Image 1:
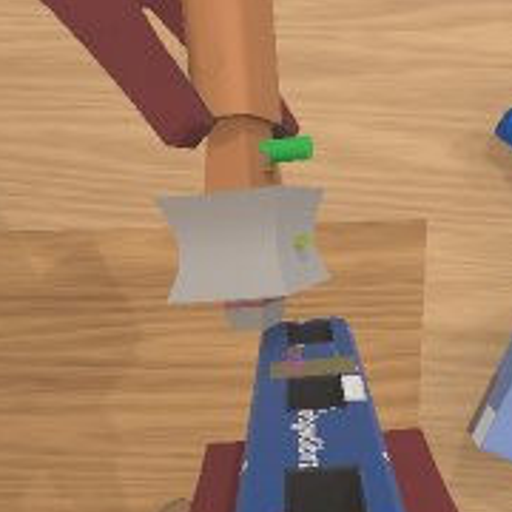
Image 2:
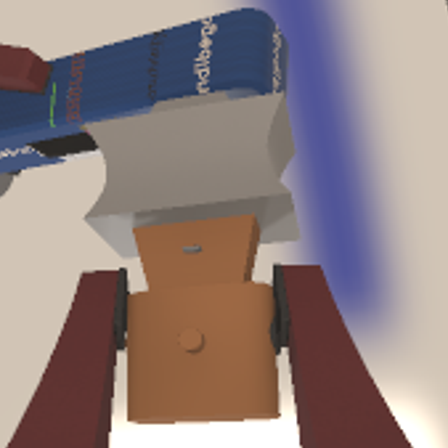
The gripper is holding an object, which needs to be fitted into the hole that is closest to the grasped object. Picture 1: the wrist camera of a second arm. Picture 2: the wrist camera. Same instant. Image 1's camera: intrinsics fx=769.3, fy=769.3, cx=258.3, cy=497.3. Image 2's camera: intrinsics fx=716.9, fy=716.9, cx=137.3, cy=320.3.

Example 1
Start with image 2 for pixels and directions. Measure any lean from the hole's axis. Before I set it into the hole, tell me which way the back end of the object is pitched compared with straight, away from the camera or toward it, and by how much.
Toward the camera by 3°

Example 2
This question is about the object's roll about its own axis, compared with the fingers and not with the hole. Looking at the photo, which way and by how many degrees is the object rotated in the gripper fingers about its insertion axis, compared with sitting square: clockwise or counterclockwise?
counterclockwise, 11°

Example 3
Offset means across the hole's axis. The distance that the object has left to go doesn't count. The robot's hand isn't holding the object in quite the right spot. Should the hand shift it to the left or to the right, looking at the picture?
It should shift it to the right.

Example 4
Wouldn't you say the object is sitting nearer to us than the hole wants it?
Yes

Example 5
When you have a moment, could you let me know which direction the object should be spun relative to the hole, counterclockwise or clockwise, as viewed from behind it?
Counterclockwise

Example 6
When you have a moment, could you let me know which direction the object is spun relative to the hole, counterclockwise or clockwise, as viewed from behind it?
Clockwise

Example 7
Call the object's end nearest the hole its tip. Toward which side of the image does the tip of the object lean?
Left

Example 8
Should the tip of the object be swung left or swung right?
It should be swung right.

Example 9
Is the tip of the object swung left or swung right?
It's swung left.
